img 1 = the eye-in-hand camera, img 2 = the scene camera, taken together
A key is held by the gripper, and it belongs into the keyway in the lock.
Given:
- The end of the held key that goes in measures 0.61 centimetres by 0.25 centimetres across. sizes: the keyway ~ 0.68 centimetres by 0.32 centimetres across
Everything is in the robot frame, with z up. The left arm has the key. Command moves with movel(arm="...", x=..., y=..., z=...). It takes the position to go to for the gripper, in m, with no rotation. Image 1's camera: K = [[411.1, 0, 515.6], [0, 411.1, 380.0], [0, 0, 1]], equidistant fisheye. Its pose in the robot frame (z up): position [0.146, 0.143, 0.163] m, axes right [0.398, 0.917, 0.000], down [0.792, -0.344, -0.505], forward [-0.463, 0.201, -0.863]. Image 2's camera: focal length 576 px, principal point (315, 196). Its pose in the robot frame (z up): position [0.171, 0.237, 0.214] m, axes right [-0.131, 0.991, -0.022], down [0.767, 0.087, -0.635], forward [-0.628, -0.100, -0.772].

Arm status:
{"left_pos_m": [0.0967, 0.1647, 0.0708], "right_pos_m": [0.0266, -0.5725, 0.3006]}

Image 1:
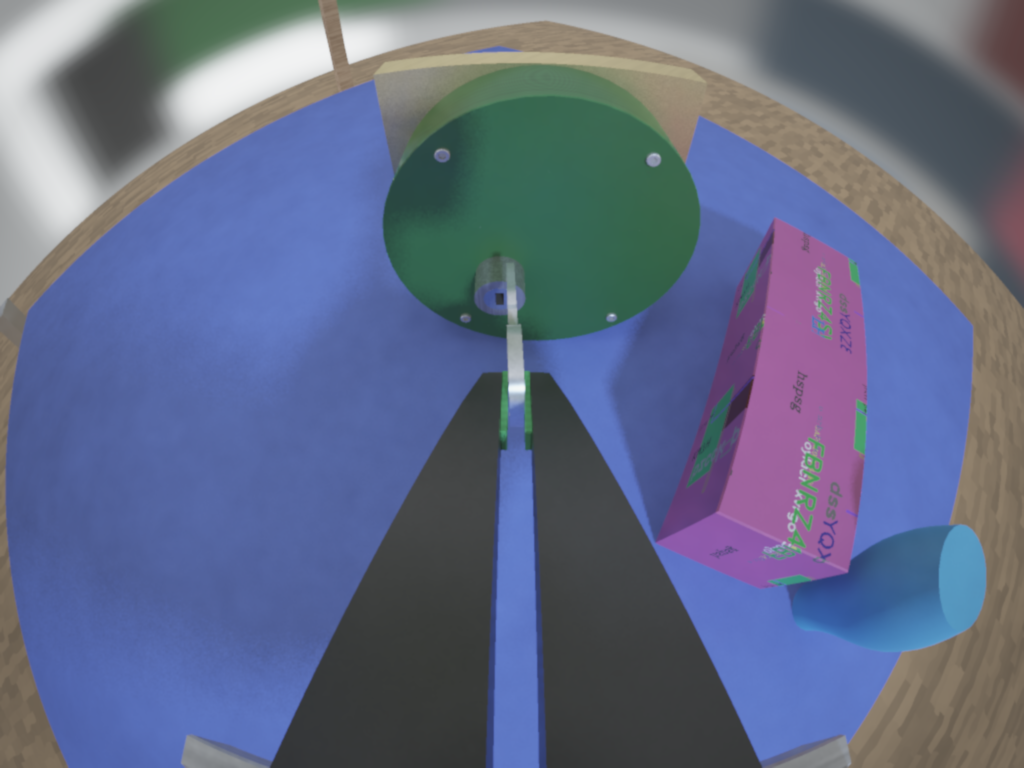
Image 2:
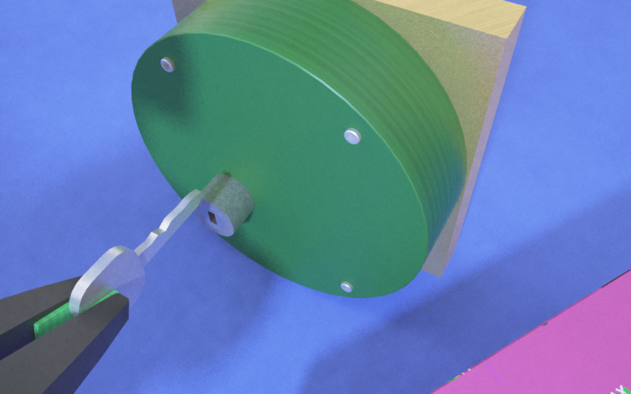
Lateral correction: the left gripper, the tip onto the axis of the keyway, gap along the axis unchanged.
movel(arm="left", x=0.0951, y=0.1609, z=0.0469)
